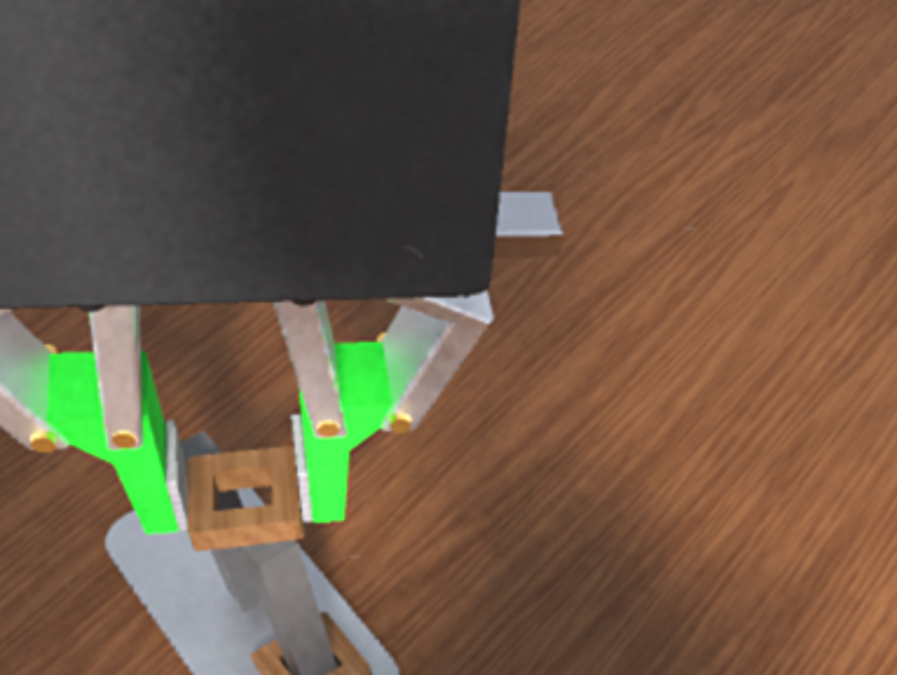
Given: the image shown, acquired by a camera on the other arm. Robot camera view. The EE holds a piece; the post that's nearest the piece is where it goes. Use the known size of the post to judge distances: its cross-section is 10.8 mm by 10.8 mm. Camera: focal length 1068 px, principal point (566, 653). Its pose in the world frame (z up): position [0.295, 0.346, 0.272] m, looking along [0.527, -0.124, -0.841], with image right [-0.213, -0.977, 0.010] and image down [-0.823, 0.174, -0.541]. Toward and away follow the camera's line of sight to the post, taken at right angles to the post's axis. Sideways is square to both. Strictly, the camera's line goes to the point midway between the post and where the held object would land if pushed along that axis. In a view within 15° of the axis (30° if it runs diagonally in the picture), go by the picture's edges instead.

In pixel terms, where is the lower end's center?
(248, 507)
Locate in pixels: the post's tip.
(267, 540)
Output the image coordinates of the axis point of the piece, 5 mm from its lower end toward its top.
(244, 492)
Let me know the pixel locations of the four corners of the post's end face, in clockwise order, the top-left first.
(236, 537), (275, 516), (297, 543), (258, 565)
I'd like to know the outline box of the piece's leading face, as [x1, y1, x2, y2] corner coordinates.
[193, 465, 305, 552]
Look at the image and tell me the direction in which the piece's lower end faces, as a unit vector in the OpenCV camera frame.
[-0.04, 0.60, 0.80]
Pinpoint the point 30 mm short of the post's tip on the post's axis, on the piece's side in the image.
(236, 455)
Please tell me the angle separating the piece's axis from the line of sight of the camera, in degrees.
46
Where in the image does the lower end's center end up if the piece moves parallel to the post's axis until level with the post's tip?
(254, 526)
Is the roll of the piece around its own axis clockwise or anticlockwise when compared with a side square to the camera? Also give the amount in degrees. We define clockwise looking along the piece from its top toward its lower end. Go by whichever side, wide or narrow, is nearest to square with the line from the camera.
9° clockwise
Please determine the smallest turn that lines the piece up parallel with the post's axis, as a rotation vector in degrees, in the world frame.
[-3, -4, 0]
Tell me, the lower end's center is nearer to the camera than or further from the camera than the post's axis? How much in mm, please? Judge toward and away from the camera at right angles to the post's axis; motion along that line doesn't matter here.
5.7 mm further
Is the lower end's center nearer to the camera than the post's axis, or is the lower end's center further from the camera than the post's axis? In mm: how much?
5.7 mm further
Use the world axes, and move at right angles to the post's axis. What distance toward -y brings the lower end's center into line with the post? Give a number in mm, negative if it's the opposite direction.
2.7
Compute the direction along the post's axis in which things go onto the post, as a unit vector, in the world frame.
[0.00, 0.00, -1.00]
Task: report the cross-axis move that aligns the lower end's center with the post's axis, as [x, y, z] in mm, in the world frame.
[-5.3, -2.7, 0.0]
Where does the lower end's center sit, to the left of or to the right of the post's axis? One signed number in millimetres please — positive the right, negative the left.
-1.6
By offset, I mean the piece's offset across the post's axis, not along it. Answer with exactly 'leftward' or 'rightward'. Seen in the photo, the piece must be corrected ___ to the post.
rightward
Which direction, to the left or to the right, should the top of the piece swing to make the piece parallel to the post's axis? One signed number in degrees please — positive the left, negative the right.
3
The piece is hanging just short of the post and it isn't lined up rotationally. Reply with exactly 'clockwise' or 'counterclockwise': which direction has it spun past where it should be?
clockwise
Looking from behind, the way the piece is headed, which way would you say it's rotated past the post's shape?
Clockwise.
